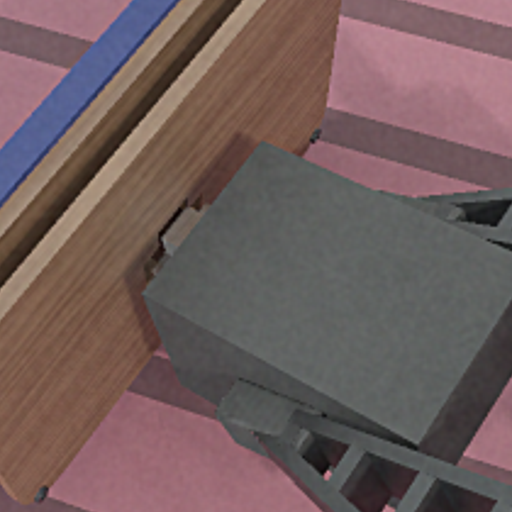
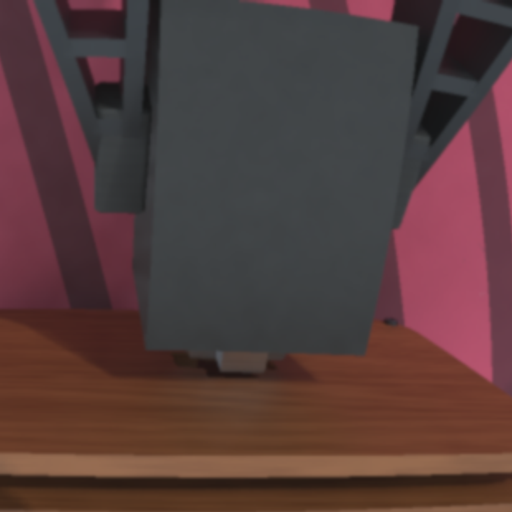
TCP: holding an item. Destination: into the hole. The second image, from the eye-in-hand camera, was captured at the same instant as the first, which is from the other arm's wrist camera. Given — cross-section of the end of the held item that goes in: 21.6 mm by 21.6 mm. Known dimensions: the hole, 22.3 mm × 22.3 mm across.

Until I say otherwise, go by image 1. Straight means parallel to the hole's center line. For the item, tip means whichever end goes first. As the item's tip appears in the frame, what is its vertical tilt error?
Tip tilted down

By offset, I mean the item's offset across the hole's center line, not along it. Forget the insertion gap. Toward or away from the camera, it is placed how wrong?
Too much toward the camera

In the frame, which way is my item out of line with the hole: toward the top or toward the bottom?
bottom

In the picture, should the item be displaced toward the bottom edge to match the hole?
No

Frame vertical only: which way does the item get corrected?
Toward the top

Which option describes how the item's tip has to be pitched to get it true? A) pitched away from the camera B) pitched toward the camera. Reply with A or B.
B
